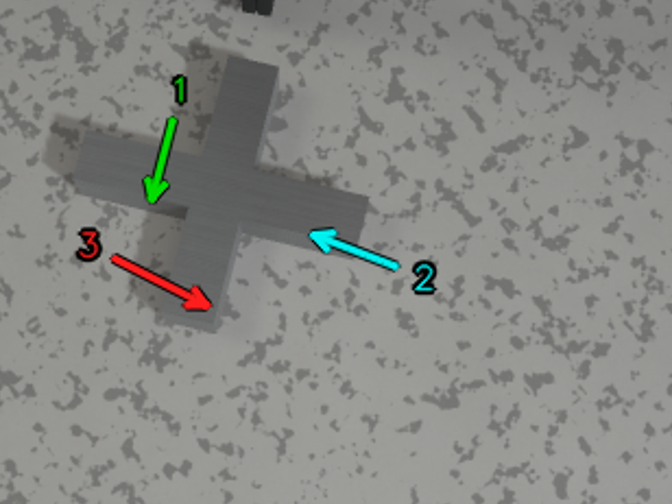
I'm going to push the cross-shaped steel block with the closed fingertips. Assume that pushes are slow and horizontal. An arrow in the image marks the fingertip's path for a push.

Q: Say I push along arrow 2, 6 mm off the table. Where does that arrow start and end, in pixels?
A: From (395, 266) to (313, 234)

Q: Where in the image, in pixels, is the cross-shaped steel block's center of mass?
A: (222, 196)

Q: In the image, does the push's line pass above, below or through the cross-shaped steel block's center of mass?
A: Through it

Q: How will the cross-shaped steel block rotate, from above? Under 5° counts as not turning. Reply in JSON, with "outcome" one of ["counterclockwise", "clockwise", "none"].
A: {"outcome": "none"}
